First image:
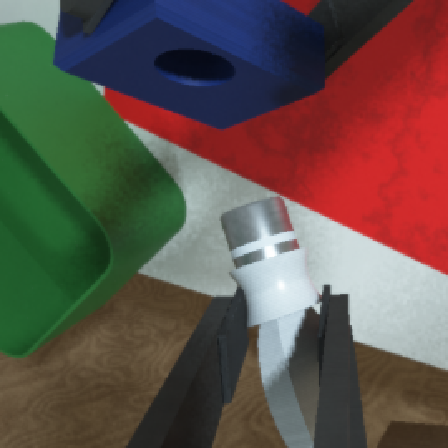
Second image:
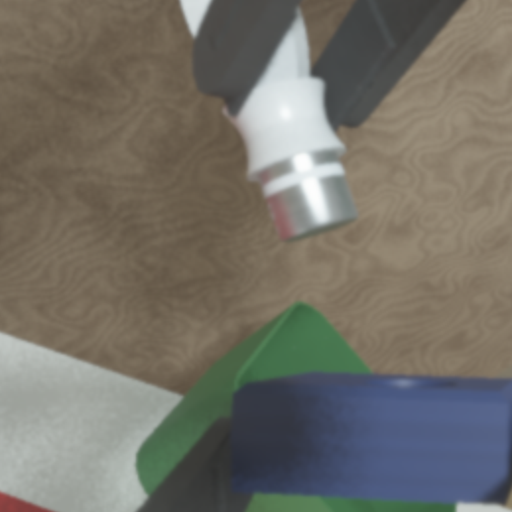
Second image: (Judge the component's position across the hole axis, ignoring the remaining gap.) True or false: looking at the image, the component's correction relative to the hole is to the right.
True
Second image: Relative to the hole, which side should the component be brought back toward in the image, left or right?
Right
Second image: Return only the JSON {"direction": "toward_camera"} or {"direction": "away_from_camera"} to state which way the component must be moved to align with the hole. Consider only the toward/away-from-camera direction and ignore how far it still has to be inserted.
{"direction": "toward_camera"}
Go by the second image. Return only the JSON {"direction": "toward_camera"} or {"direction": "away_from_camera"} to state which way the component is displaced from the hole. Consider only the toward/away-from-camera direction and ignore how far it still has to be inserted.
{"direction": "away_from_camera"}
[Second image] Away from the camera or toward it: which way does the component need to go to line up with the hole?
toward
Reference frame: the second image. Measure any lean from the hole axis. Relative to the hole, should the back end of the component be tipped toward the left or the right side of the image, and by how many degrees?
Toward the right side, 21 degrees
